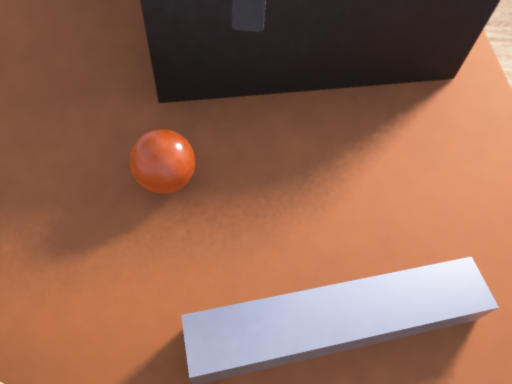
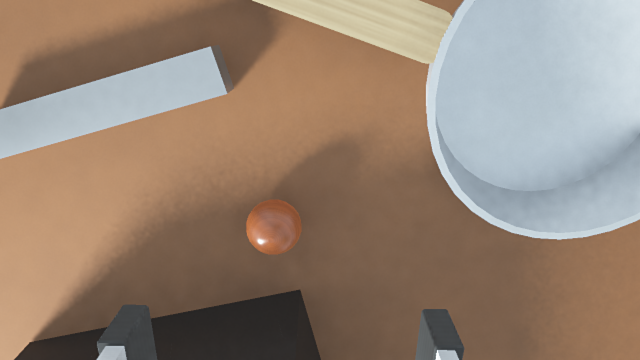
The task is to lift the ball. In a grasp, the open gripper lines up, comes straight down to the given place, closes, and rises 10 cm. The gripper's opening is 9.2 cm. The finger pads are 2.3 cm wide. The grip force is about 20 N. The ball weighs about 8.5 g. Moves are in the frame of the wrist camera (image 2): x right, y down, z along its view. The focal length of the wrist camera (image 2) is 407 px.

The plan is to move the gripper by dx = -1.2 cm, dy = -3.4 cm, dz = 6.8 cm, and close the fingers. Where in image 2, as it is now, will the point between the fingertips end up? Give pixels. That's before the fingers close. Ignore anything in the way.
(273, 221)

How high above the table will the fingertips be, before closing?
2.5 cm

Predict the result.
It slips out of the fingers as they lift.

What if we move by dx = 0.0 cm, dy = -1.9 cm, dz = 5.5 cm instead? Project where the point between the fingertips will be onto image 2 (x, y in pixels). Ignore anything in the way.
(295, 254)

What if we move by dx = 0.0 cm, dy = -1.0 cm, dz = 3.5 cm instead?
(292, 282)
